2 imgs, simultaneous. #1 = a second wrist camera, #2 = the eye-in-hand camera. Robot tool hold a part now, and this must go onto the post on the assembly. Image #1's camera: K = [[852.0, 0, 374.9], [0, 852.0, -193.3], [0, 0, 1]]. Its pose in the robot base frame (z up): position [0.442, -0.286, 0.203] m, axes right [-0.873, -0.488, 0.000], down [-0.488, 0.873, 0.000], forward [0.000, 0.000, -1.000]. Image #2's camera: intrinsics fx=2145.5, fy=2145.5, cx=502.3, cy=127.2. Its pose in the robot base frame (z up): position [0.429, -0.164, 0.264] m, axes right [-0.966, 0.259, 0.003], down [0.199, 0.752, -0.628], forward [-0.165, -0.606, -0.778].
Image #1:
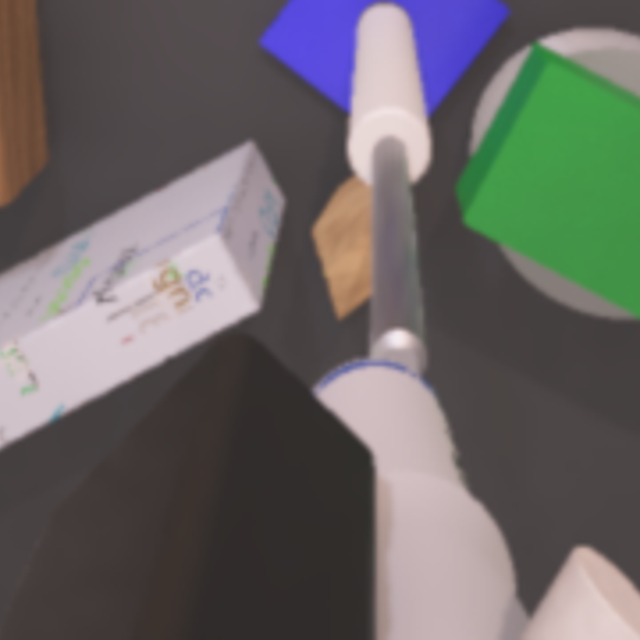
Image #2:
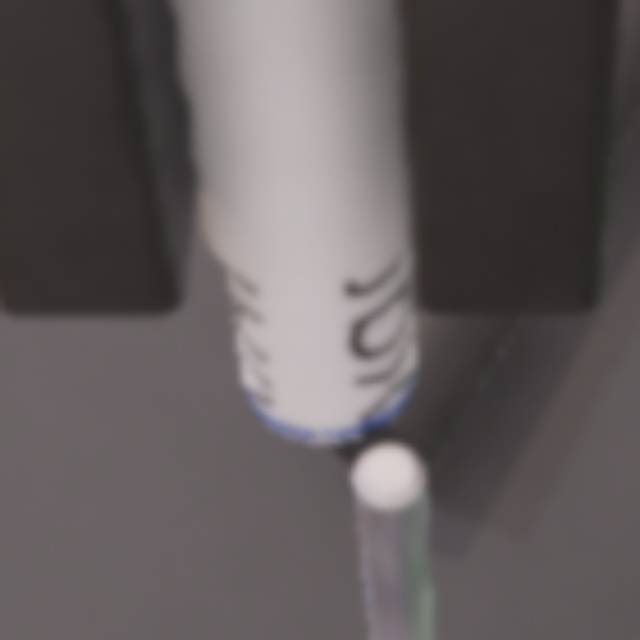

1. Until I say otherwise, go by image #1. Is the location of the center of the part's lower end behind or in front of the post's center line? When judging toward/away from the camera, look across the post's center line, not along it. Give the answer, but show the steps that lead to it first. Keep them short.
Image #1: leading end at (371, 439), post at (398, 365)
Image #2: leading end at (331, 378), post at (389, 470)
Let g be the gap along the axis, d the offset away from image #1's camera, and s the offset to the right in image #1
s ≈ -2.4 mm
In image #1 it looks 4.7 mm out along the axis: 0.55 g + 0.84 d + 0.02 s = 4.7
In image #2 it looks 6.6 mm out along the axis: 0.5 g - 0.67 d + 0.55 s = 6.6
Solving: g = 12.5 mm, d = -2.5 mm
=> in front

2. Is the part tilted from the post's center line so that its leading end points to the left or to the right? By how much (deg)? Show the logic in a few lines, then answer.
Leading end at (371, 439)
10 mm back along its center line: (385, 530)
If it were straight, that would be at (370, 554)
The difference has a component of 15.6 px to the right
At about 15.41 px/mm, that's 15.6 / 15.41 = 1.0 mm
Its rear end leans asin(1.0 / 10) = 6° that way, so its leading end points to the left
=> left, 6 deg

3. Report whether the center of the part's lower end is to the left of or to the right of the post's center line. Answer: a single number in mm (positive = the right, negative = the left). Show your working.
Leading end at (371, 439), post at (398, 365)
Gap along the axis ≈ 12.5 mm
Pushed straight on, it lands at (371, 338)
Its miss has a component of 26.7 px to the left
Scale that way ≈ 10.96 px/mm
Offset = 26.7 / 10.96 = 2.4 mm
=> -2.4

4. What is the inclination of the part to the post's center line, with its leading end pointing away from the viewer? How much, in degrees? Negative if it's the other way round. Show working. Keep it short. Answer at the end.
Leading end at (371, 439)
10 mm back along its center line: (385, 530)
If it were straight, that would be at (370, 554)
The difference has a component of 21.2 px toward the viewer
At about 15.41 px/mm, that's 21.2 / 15.41 = 1.4 mm
Its rear end leans asin(1.4 / 10) = 8° that way, so its leading end points away from the viewer
=> 8
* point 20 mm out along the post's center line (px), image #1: (407, 558)
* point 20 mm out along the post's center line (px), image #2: (378, 318)
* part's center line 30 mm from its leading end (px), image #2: (293, 40)
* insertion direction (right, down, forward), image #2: [0.00, 0.63, 0.78]
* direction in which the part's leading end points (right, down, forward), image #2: [0.02, 0.75, 0.66]
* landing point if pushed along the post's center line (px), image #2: (341, 470)
